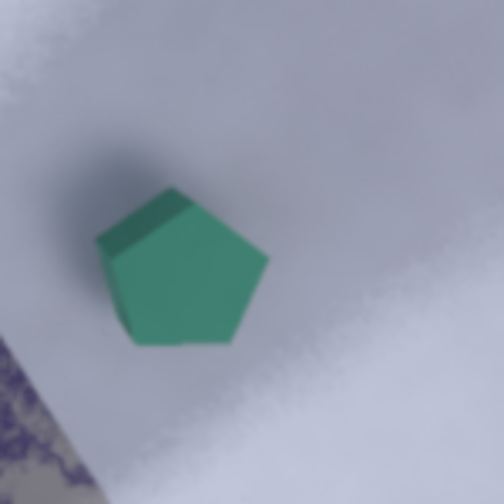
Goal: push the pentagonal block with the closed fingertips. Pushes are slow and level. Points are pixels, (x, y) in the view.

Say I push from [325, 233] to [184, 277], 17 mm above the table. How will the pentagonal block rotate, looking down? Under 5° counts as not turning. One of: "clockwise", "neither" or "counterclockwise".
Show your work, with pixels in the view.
In the view, it goes mostly left.
The center of mass is at [176, 271]. Projected to the push's height, it's at [183, 278].
The push's line passes through the center of mass.
Pushing left, through the center of mass, slides it with almost no turn.
Answer: neither
